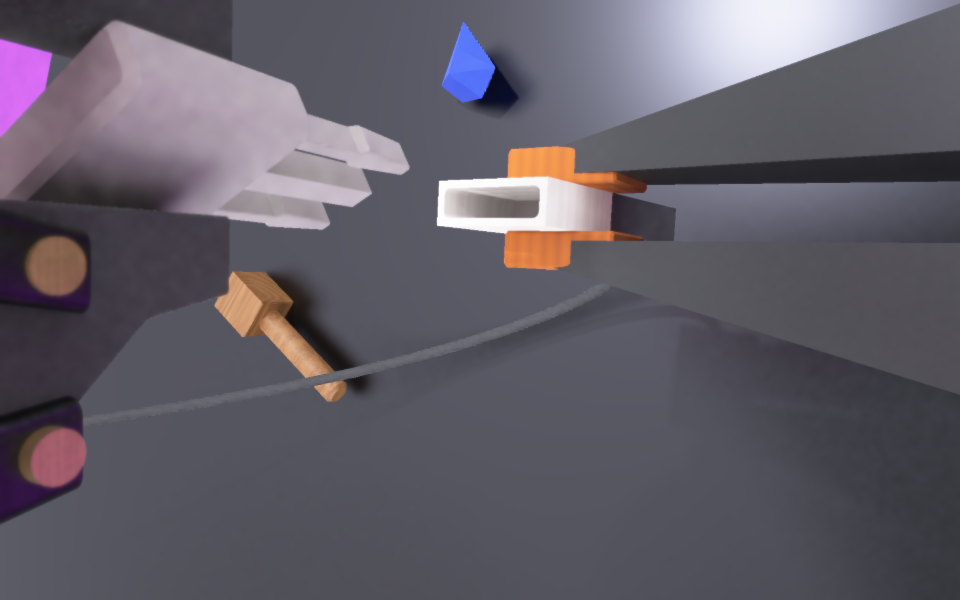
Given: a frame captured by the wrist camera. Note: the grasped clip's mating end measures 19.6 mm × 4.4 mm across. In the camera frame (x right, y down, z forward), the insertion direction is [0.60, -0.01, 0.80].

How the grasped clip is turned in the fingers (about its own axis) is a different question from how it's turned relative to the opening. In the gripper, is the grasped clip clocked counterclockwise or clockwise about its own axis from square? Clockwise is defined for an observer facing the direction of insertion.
Counterclockwise
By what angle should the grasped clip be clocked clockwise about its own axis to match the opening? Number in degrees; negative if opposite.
+30
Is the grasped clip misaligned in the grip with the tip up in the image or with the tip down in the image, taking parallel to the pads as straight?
Down
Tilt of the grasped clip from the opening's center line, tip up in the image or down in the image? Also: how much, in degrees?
2° down
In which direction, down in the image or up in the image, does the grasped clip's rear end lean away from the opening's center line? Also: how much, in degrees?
2° up
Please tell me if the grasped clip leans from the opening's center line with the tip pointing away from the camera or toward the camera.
Away
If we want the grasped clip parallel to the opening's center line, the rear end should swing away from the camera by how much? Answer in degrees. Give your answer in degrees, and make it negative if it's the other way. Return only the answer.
+9
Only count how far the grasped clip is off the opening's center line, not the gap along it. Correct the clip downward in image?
No
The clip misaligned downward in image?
Yes
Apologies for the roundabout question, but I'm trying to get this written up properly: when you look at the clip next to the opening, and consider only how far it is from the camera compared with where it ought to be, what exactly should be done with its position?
Move it closer to the camera
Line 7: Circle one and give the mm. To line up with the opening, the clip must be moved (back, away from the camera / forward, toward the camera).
Forward, toward the camera, 1.6 mm
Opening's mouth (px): (489, 202)
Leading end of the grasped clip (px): (358, 187)
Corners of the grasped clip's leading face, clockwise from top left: (311, 204), (398, 141), (410, 168), (321, 230)
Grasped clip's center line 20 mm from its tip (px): (255, 166)
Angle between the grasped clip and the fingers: 3°
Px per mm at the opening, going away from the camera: 4.6
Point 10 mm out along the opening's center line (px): (453, 196)
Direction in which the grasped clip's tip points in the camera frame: [0.47, -0.01, 0.88]
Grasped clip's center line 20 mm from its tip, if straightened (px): (238, 168)
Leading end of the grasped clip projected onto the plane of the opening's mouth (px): (481, 207)
